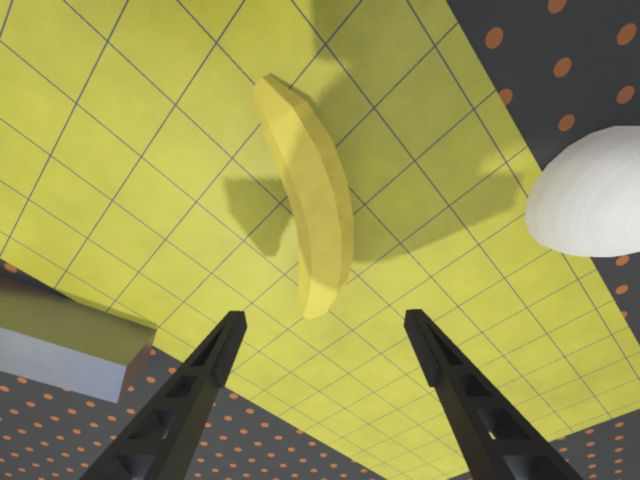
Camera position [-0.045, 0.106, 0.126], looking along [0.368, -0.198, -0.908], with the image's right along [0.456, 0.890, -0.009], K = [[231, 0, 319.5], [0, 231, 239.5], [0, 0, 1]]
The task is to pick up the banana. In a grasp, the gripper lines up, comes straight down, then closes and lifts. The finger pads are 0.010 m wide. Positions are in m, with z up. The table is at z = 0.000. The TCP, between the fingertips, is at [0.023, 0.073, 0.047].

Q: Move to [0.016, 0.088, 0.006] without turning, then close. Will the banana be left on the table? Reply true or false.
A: false

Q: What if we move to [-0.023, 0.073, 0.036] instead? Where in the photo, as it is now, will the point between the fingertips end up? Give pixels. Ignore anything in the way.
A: [275, 223]

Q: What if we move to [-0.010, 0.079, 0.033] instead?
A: [304, 241]

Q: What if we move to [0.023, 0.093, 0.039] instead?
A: [364, 291]

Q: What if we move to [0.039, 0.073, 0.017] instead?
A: [336, 300]

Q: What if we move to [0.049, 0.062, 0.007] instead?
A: [328, 306]

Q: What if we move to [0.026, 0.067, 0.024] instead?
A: [317, 296]

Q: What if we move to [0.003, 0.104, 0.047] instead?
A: [373, 256]
